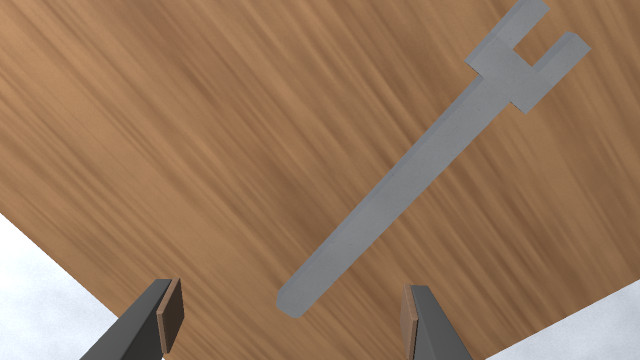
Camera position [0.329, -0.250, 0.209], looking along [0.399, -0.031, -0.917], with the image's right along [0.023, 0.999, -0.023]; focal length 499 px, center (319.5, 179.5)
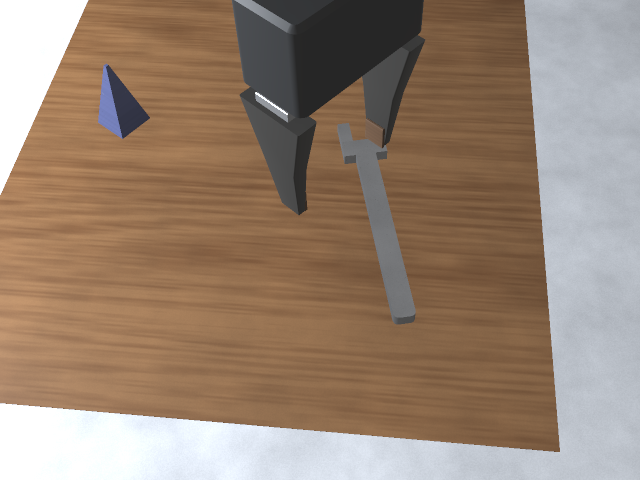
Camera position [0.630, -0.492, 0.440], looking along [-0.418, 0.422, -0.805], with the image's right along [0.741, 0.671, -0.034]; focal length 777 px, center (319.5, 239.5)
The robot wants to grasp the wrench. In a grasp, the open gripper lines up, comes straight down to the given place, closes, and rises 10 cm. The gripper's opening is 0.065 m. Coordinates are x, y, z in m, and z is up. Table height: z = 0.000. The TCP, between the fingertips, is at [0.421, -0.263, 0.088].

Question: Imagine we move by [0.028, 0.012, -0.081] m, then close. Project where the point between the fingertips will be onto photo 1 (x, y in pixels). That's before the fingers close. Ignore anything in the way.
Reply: [333, 241]

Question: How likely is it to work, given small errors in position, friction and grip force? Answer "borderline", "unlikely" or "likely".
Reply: borderline

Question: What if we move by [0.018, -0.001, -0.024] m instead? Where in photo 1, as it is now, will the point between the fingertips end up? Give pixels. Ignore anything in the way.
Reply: [295, 300]

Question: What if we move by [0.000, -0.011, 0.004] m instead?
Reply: [253, 308]
